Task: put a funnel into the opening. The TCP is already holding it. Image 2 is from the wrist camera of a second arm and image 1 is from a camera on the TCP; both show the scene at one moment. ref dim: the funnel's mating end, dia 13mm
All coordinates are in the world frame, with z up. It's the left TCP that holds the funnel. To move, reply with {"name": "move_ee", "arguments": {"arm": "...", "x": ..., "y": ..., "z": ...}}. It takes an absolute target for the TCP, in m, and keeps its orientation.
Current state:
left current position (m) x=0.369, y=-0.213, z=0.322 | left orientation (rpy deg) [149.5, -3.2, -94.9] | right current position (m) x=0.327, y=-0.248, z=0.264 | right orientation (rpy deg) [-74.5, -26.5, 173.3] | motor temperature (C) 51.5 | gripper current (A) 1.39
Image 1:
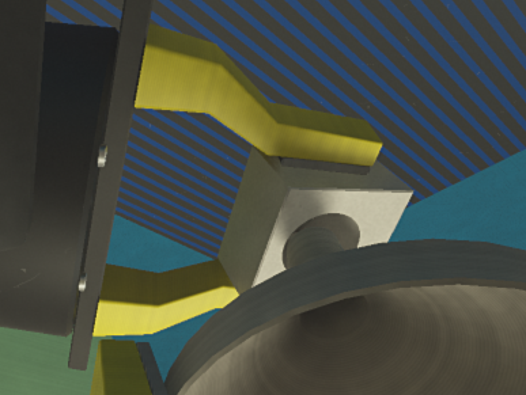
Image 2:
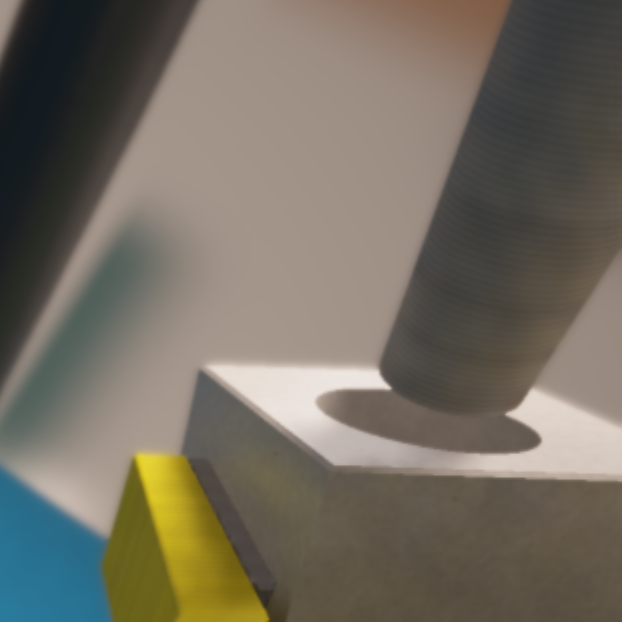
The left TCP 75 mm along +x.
{"name": "move_ee", "arguments": {"arm": "left", "x": 0.444, "y": -0.213, "z": 0.322}}
